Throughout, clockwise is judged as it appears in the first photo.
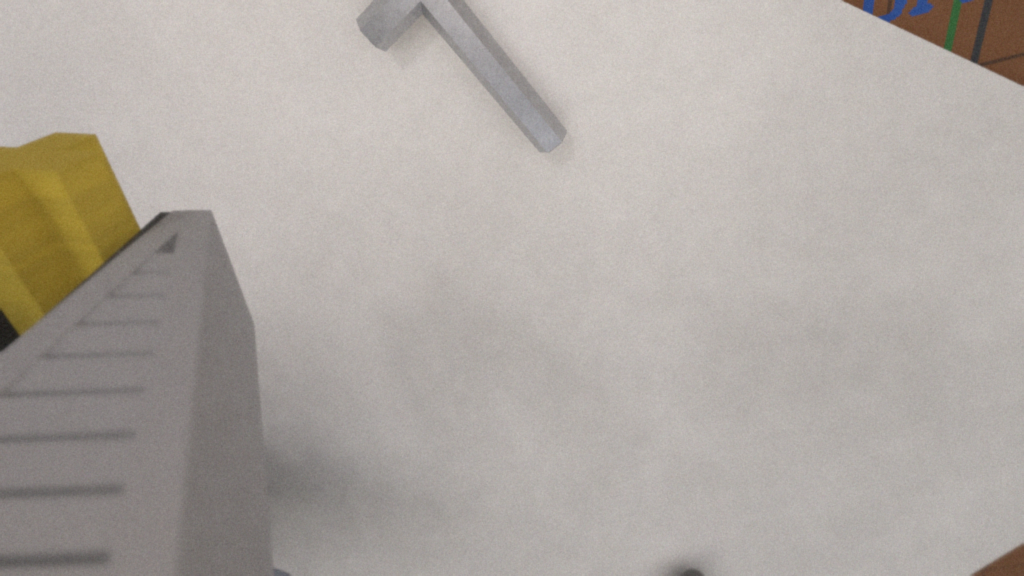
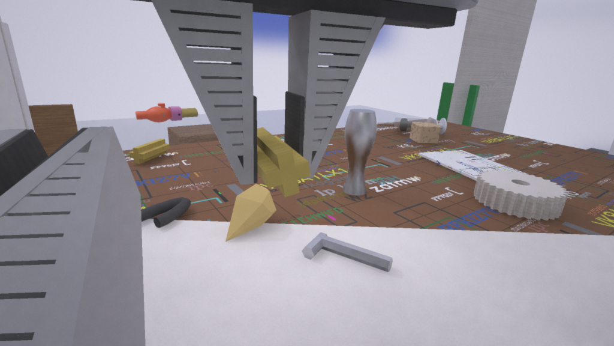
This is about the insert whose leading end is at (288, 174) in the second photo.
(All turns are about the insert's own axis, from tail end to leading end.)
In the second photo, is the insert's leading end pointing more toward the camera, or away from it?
toward
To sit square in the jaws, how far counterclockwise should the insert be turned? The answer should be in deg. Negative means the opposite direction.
12
